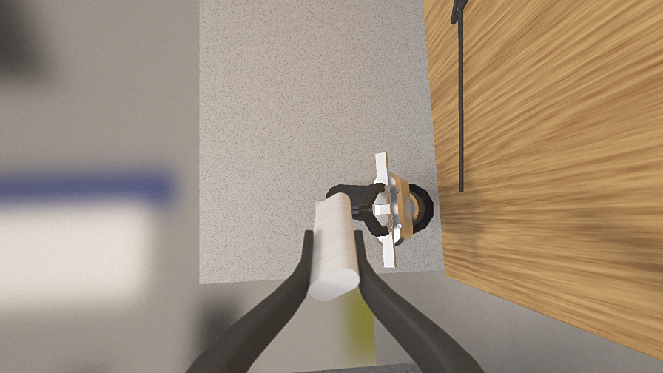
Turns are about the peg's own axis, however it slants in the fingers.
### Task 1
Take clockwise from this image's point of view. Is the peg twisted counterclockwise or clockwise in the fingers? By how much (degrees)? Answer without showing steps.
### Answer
32 deg counterclockwise
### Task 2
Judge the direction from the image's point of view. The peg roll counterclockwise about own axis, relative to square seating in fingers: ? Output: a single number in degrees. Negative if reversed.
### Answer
+32
